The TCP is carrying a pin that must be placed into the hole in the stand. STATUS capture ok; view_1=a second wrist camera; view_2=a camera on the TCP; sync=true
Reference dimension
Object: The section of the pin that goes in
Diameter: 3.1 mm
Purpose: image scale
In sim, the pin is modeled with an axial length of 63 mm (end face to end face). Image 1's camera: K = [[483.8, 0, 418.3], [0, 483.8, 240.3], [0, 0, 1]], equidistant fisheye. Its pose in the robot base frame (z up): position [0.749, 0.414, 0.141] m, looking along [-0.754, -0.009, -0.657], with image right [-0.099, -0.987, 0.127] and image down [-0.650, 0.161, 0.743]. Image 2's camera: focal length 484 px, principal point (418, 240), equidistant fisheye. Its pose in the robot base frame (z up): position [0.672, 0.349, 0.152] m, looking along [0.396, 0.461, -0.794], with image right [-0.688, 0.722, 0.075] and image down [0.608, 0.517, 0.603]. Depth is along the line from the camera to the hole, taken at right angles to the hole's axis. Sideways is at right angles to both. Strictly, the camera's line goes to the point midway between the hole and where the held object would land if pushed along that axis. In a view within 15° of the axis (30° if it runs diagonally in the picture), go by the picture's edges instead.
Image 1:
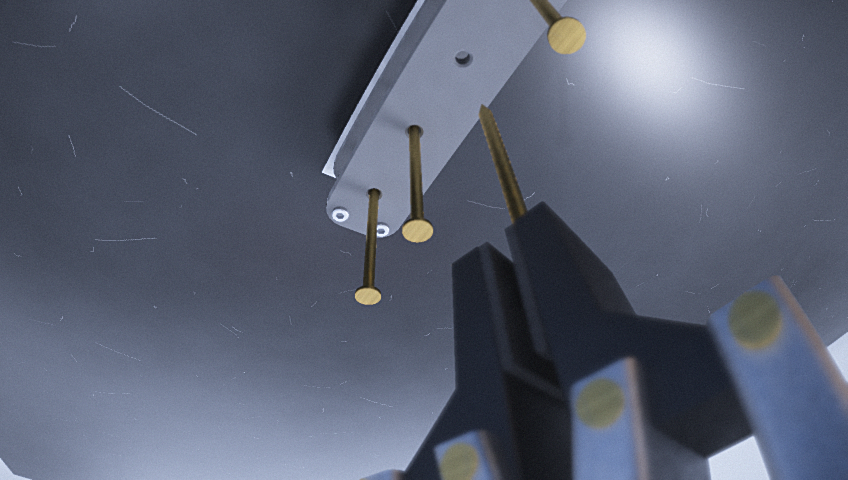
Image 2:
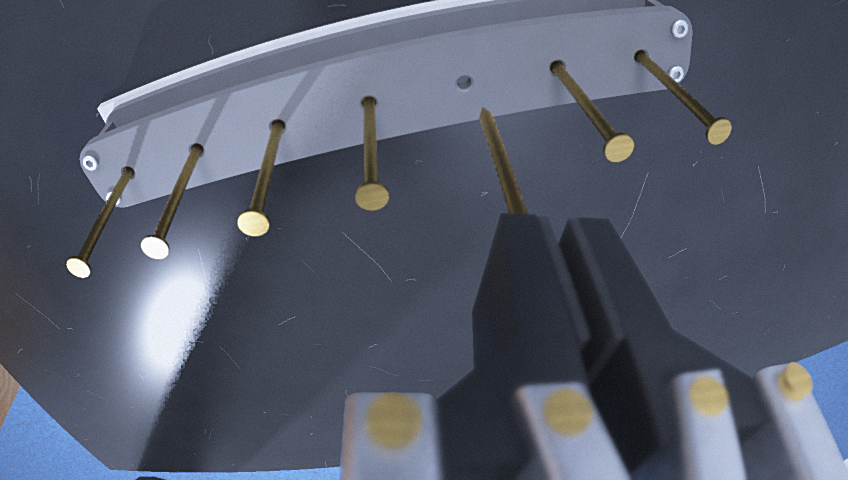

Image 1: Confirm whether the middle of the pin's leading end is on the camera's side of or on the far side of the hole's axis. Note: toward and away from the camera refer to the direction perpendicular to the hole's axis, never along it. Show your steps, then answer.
Image 1: leading end at (481, 104), hole at (462, 58)
Image 2: leading end at (482, 107), hole at (464, 83)
Let g be the gap along the axis, d the offset away from image 1's camera, and s the offset to the right in image 1
s ≈ 1.6 mm
In image 1 it looks 11.5 mm out along the axis: 0.41 g + 0.91 d - 0.01 s = 11.5
In image 2 it looks 6.8 mm out along the axis: 0.46 g - 0.49 d - 0.74 s = 6.8
Solving: g = 20.8 mm, d = 3.3 mm
=> far side
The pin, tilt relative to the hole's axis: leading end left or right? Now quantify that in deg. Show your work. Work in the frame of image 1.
Leading end at (481, 104)
30 mm back along its center line: (508, 181)
If it were straight, that would be at (503, 185)
The difference has a component of 6.1 px right
At about 5.46 px/mm, that's 6.1 / 5.46 = 1.1 mm
Its rear end leans asin(1.1 / 30) = 2° that way, so its leading end points left
=> left, 2°
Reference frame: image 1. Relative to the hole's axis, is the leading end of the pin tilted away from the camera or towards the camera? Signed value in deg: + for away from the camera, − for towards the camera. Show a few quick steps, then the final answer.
If it were straight, the pin would be seen about 30° from end-on
It's seen about 29° from end-on
Its rear end leans 30 - 29 = 1° towards the camera, so its leading end points away from the camera
=> 1
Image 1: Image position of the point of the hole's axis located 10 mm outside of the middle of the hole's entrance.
(467, 74)
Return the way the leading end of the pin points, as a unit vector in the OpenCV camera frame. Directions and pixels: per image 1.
[-0.06, -0.69, 0.72]
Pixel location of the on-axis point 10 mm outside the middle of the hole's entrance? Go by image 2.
(471, 100)
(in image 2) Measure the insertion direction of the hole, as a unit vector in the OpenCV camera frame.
[-0.10, -0.69, 0.72]
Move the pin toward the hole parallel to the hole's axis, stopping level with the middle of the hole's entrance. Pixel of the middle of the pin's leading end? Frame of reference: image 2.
(466, 72)
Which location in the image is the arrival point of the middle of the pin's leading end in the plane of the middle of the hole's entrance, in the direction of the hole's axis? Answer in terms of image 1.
(471, 67)
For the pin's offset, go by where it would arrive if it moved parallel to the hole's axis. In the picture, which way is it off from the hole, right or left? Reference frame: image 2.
right
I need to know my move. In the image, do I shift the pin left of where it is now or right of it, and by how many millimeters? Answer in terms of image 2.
Left of it, 1.8 mm
